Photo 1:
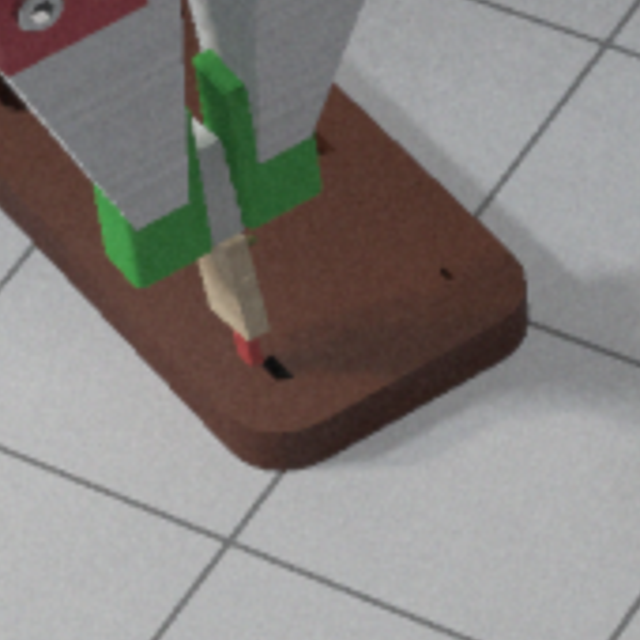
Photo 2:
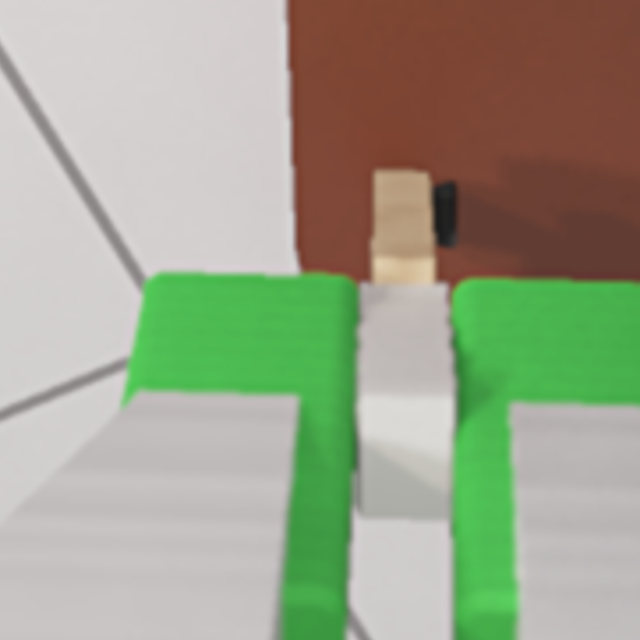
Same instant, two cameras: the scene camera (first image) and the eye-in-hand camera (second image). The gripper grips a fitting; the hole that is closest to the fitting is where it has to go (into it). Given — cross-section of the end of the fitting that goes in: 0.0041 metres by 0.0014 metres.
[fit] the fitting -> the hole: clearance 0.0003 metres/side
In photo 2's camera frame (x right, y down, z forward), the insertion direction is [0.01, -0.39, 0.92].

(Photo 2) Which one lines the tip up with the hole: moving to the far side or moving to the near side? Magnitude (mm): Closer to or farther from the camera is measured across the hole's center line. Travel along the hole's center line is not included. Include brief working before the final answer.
Photo 2: tip at x=399, y=214, hole at x=439, y=215
Photo 1: tip at x=250, y=358, hole at x=276, y=369
Let g be the gap along the axis, d the offset away from photo 2's camera, and s the offset to the right in photo 2
s ≈ -2.2 mm
In photo 2 it looks -0.2 mm out along the axis: 0.54 g + 0.84 d + 0.01 s = -0.2
In photo 1 it looks 1.5 mm out along the axis: 0.68 g - 0.62 d + 0.38 s = 1.5
Solving: g = 2.0 mm, d = -1.5 mm
Answer: Far side, 1.5 mm
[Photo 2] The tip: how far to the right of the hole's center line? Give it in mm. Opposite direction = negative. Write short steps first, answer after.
Tip at x=399, y=214, hole at x=439, y=215
Gap along the axis ≈ 2.1 mm
Pushed straight in, it lands at x=398, y=194
Its miss has a component of 40.1 px left
Scale that way ≈ 17.88 px/mm
Offset = 40.1 / 17.88 = 2.2 mm
Answer: -2.2
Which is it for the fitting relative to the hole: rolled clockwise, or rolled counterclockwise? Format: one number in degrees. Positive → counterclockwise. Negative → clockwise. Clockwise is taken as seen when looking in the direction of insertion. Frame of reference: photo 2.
-2
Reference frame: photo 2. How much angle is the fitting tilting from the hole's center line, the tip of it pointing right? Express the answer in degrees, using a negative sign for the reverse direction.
0
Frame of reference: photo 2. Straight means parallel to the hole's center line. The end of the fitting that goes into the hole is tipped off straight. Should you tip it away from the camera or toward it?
toward
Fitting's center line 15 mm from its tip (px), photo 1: x=222, y=251
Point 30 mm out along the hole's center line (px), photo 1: x=255, y=181
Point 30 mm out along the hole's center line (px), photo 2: x=464, y=584
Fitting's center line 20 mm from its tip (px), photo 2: x=403, y=358
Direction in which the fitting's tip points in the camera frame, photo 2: [0.02, -0.17, 0.99]
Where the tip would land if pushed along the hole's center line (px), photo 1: x=252, y=371
